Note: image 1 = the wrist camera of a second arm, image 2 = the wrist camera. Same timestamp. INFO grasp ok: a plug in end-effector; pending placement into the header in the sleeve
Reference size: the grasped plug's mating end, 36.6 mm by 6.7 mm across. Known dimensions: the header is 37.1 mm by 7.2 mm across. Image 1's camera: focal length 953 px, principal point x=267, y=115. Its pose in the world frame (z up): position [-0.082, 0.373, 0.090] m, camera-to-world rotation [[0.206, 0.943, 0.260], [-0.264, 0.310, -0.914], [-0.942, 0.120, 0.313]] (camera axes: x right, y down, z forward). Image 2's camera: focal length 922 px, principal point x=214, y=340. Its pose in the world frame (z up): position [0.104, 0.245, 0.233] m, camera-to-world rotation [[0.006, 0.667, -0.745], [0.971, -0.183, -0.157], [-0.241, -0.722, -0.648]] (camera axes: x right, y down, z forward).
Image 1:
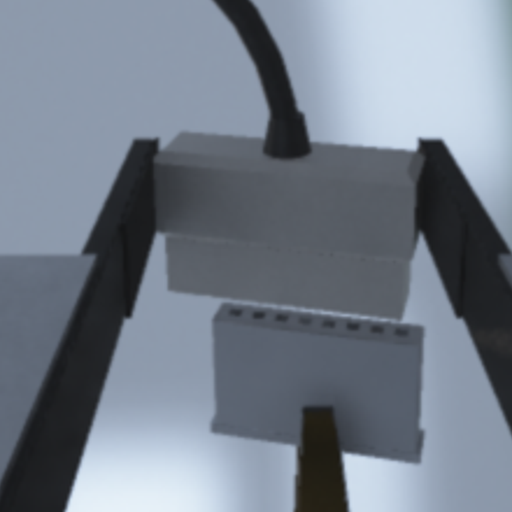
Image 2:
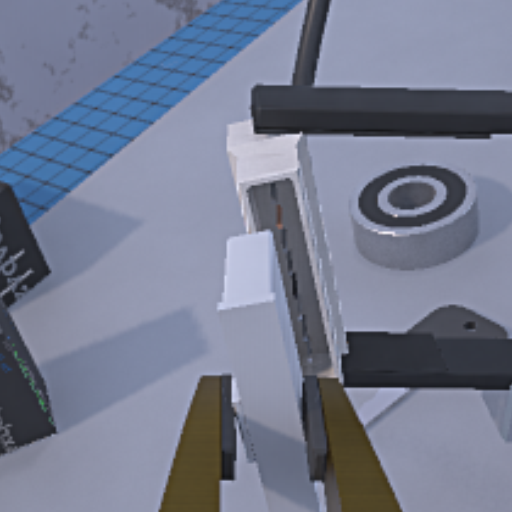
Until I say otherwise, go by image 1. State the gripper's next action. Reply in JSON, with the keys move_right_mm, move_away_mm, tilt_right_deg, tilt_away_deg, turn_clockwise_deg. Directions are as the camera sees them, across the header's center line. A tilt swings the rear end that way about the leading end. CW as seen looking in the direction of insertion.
{"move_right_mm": -4.9, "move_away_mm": -3.2, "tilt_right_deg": 0, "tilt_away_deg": 0, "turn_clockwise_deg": -1}
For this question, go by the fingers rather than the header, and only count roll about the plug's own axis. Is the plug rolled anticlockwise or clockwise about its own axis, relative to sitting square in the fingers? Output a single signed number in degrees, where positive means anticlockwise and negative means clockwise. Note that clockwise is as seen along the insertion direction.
14
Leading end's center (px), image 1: x=316, y=322
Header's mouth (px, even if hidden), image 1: x=288, y=293
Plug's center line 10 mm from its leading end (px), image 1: x=316, y=371
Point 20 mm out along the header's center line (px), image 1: x=289, y=394
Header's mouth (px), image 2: x=293, y=289
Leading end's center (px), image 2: x=272, y=338
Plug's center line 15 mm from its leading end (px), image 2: x=274, y=392
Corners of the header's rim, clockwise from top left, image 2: x=245, y=187, x=292, y=177, x=335, y=380, x=294, y=387
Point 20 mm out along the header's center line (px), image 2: x=297, y=354
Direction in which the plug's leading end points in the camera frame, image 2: [0.04, -0.51, 0.86]
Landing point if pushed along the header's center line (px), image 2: x=272, y=315
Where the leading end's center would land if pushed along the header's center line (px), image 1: x=317, y=283
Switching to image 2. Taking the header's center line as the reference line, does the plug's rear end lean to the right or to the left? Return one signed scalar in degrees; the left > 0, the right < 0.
0
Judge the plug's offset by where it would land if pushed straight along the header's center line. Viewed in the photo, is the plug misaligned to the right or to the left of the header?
Left
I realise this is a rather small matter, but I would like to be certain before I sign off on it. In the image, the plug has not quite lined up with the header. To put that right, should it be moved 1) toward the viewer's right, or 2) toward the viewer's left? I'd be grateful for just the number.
1
